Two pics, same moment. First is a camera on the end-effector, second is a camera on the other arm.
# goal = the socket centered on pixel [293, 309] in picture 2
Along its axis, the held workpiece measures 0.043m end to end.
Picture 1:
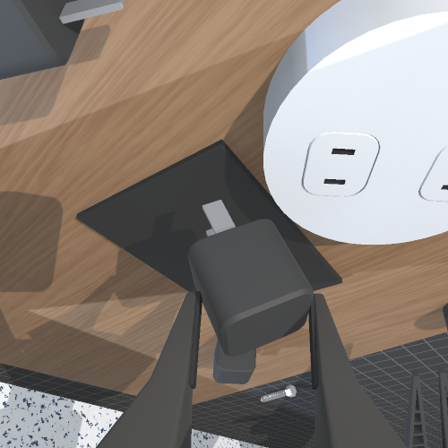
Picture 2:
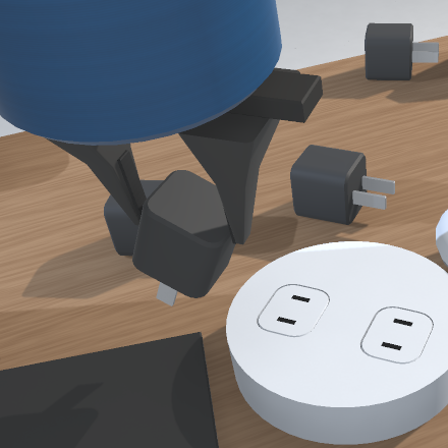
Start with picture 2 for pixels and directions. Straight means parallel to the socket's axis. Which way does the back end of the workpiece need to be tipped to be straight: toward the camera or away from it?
The back end needs to be tipped away from the camera.
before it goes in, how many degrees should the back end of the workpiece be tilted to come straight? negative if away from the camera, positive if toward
-14.2°
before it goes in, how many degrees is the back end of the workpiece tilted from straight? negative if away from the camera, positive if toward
+14.2°
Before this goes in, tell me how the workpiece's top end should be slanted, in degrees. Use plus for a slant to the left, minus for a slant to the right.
+20.3°
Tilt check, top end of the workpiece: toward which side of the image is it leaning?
Right
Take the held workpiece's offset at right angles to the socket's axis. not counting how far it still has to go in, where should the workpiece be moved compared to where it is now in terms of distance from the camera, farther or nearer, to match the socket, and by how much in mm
nearer, 10.8 mm
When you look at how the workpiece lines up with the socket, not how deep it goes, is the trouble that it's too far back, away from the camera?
Yes
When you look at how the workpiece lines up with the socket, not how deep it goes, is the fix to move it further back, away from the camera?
No
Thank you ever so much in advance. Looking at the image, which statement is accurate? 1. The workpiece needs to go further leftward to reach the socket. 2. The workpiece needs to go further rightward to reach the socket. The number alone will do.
2
